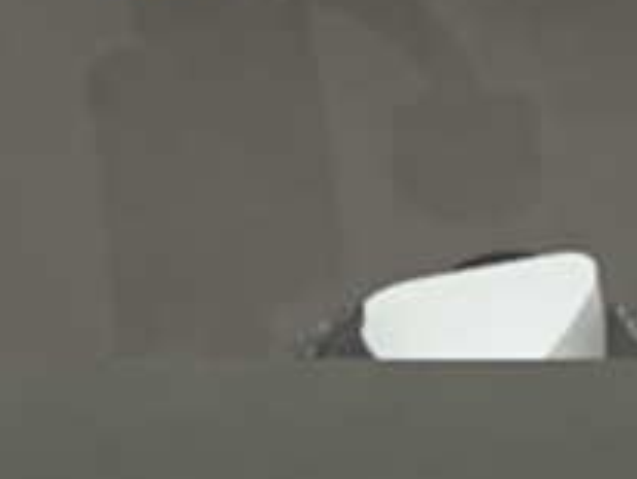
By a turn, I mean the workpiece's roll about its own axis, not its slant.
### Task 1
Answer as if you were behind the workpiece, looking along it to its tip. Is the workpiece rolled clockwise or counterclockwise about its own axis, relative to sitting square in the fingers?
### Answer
counterclockwise

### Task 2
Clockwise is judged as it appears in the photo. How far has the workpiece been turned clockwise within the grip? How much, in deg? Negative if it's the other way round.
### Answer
-11

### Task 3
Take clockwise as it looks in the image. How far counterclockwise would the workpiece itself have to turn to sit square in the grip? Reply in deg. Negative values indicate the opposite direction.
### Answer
-11
